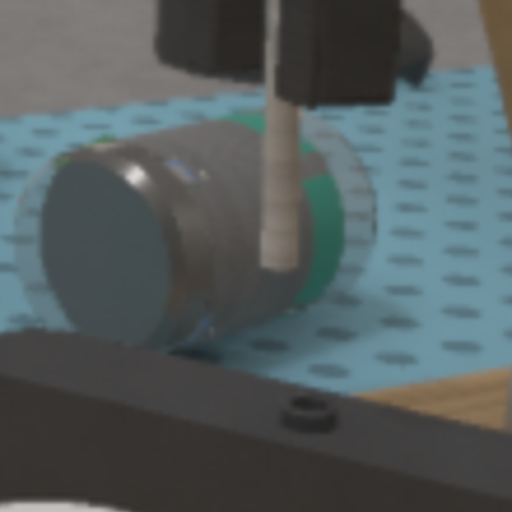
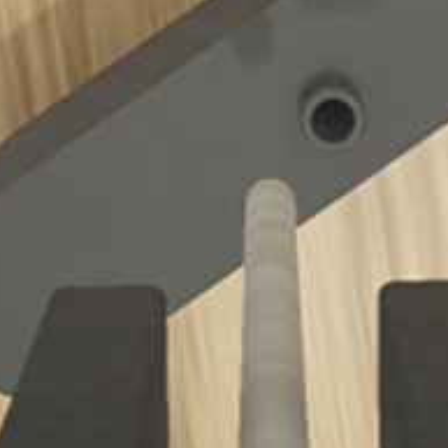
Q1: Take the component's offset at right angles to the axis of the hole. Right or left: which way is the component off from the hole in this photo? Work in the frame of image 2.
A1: It's off to the left.
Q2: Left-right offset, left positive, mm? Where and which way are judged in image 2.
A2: 7.4 mm
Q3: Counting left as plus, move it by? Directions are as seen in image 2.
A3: -7.4 mm
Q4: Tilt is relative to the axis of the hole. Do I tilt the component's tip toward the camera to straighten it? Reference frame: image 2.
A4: No.
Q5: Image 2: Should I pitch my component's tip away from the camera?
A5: Yes.
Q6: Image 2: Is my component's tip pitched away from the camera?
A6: No.
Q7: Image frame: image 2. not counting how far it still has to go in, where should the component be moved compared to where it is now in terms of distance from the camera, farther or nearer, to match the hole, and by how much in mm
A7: nearer, 0.8 mm
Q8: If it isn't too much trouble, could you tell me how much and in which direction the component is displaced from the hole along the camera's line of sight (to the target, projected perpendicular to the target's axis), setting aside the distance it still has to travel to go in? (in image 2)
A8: 0.8 mm away from the camera
